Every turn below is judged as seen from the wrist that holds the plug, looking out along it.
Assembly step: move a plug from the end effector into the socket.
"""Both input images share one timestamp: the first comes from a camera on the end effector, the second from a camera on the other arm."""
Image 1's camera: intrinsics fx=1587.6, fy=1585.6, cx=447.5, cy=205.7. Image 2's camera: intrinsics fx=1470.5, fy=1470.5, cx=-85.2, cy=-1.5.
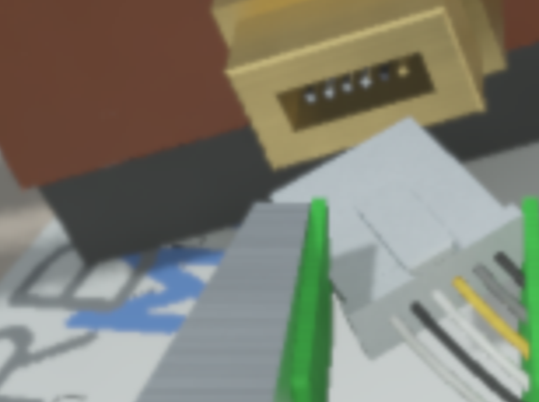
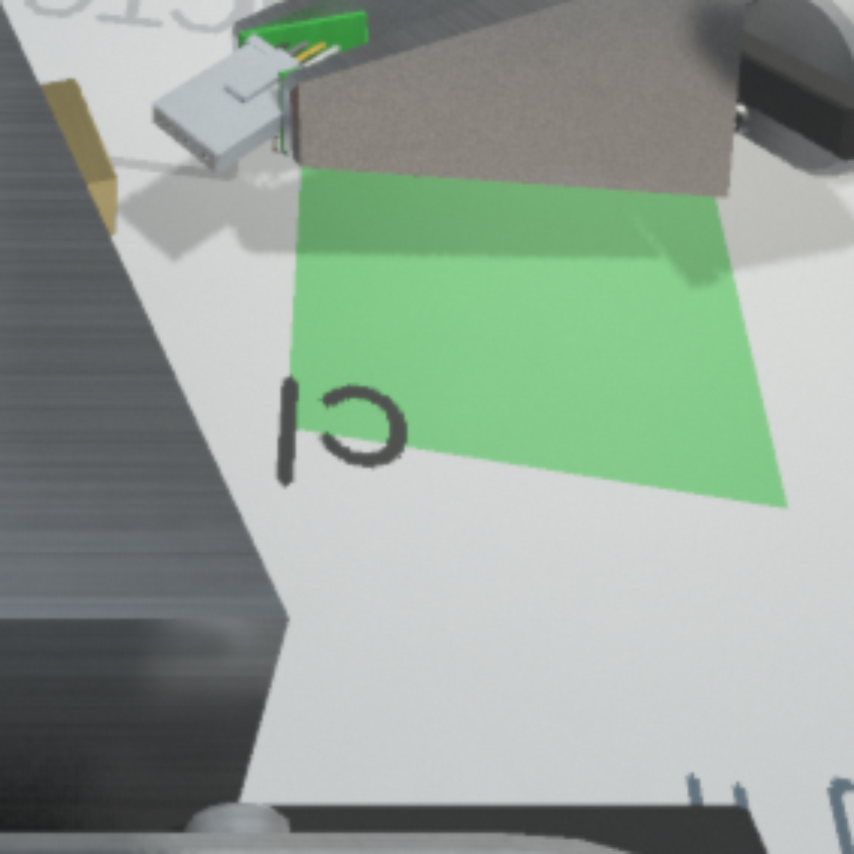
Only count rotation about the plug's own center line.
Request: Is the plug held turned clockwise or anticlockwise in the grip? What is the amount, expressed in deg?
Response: anticlockwise, 22 degrees
